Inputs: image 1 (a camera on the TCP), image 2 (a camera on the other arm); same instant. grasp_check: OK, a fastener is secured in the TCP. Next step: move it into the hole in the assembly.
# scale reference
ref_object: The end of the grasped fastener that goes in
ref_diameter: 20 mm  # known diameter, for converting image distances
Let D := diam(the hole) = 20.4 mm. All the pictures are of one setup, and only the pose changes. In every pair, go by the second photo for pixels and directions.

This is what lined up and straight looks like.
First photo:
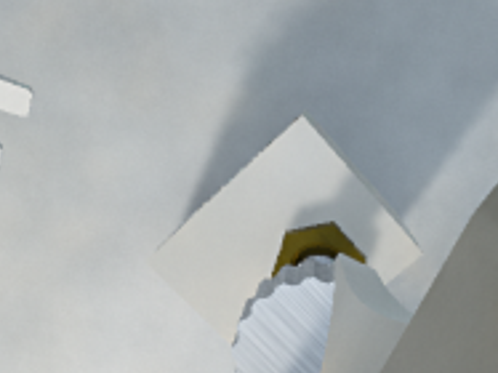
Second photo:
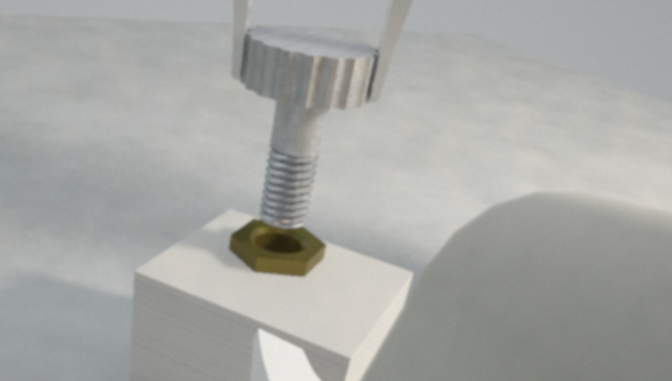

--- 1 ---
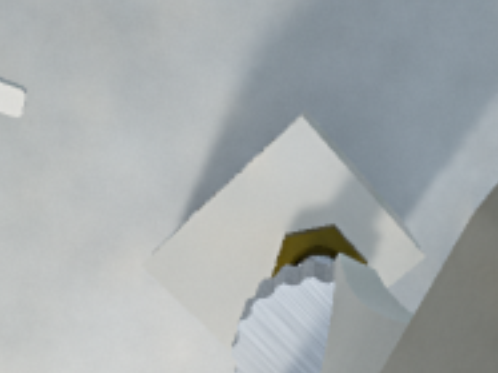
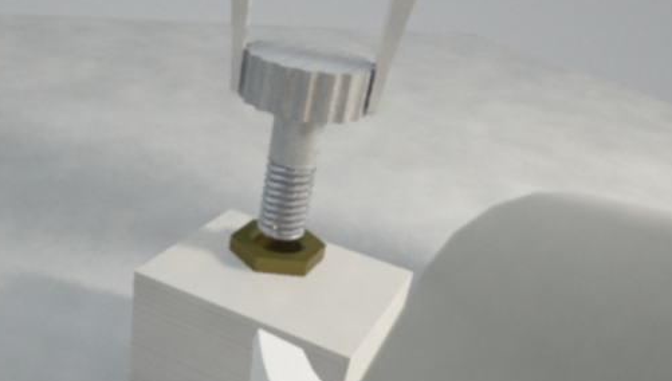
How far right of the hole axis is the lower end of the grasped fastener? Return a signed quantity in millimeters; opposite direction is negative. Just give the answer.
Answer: 0.0
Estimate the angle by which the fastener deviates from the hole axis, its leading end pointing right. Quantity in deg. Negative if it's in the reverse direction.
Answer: 0
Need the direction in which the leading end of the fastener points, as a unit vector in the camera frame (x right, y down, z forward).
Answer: [-0.13, 0.83, 0.54]

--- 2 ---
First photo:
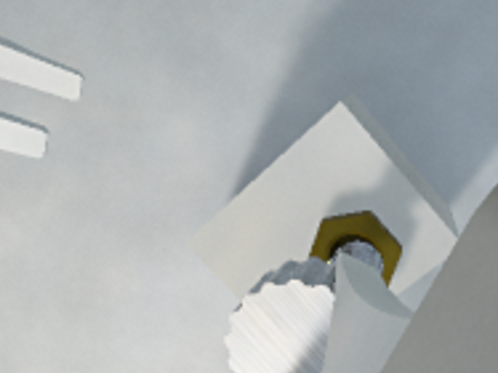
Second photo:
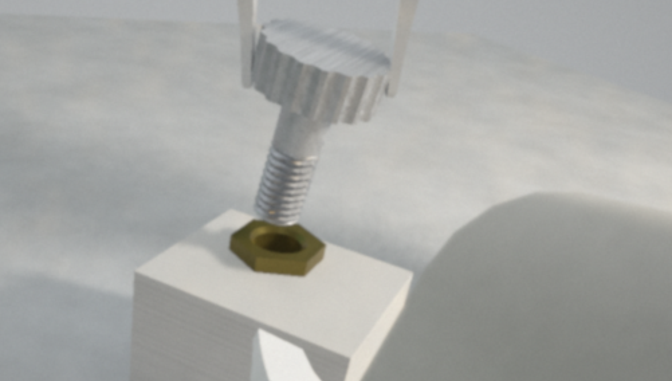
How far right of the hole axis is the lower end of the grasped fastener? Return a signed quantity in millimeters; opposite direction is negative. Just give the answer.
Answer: -3.0
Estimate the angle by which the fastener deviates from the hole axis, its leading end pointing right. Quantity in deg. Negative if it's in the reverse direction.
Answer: -7
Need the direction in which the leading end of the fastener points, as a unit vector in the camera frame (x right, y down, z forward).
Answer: [-0.24, 0.73, 0.64]

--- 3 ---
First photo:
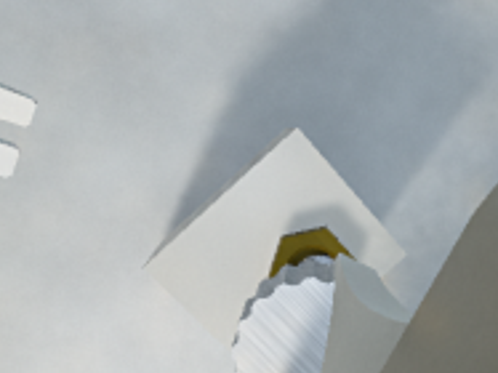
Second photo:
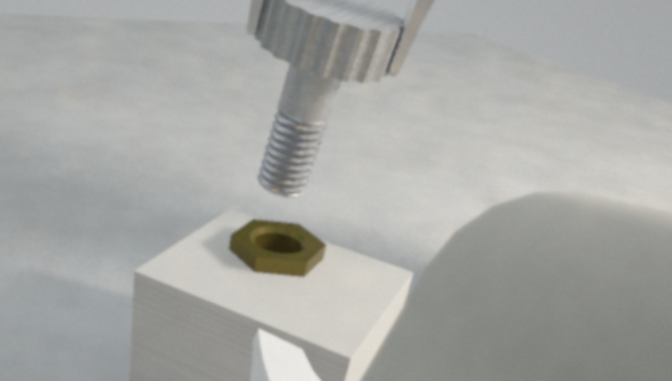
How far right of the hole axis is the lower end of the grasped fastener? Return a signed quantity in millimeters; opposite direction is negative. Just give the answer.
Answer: -2.9
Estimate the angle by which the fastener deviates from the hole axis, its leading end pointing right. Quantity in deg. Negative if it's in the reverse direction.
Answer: -7
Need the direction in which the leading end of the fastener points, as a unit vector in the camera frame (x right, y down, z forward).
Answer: [-0.24, 0.75, 0.61]

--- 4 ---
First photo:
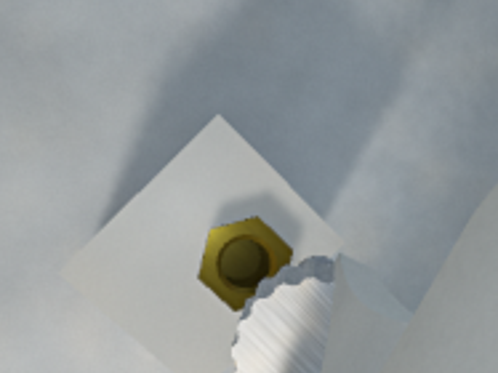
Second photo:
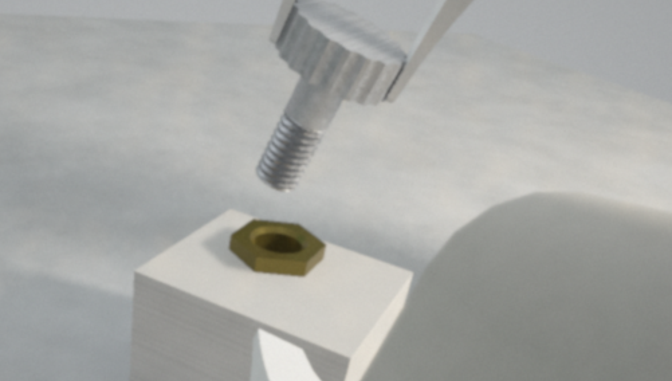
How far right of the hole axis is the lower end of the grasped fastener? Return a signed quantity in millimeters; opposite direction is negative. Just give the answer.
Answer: -5.7
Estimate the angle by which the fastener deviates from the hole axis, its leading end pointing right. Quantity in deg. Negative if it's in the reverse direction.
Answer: -16
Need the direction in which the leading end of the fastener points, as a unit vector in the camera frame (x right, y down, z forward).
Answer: [-0.39, 0.68, 0.62]
